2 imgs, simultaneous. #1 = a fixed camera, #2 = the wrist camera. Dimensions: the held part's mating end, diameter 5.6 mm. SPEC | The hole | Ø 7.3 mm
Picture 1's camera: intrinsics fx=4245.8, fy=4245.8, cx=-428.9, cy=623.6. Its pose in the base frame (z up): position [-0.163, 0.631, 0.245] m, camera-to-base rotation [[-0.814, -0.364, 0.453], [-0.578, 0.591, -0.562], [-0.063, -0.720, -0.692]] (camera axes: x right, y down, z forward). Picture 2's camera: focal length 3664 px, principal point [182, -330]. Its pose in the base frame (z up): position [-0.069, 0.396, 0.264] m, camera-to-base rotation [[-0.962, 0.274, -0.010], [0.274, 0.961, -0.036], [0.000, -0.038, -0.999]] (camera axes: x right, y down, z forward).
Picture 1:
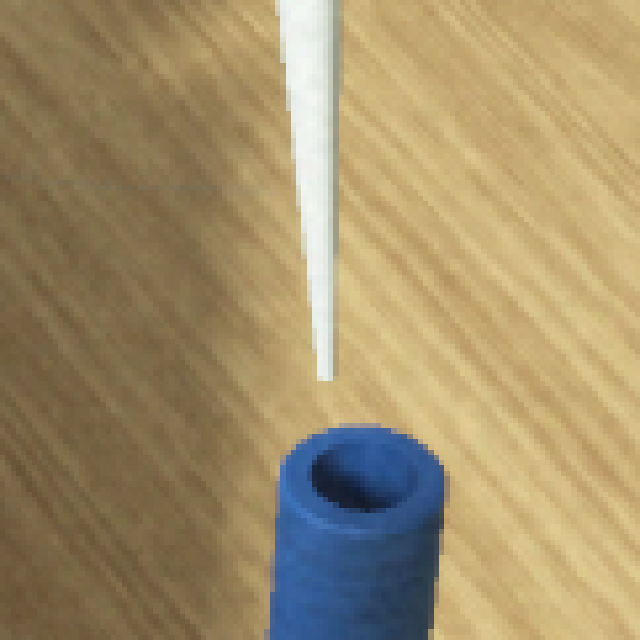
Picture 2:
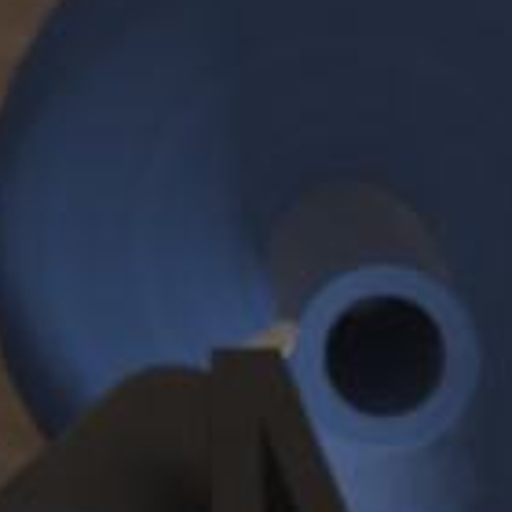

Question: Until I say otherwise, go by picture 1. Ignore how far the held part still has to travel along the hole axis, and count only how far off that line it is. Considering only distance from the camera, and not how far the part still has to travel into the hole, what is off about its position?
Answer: It is too far from the camera
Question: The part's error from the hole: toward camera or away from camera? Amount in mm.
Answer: Away from camera, 5 mm.
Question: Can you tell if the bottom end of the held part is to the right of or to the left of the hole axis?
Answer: left
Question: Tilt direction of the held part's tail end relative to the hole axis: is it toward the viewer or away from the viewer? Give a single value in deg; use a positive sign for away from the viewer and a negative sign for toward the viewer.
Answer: 6
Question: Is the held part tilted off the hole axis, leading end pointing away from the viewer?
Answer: no
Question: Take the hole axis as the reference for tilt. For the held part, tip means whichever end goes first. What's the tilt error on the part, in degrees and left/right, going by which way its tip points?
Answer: 6° right
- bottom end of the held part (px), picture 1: [327, 376]
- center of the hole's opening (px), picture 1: [363, 476]
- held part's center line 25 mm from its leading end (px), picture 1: [312, 61]
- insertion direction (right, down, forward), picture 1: [0.06, 0.72, 0.69]
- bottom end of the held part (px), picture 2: [287, 329]
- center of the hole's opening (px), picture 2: [384, 355]
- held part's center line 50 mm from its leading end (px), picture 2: [158, 478]
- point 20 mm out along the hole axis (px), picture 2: [405, 411]
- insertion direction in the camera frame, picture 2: [0.00, 0.04, 1.00]
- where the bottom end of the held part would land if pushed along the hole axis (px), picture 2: [285, 320]
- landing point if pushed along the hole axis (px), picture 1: [323, 421]
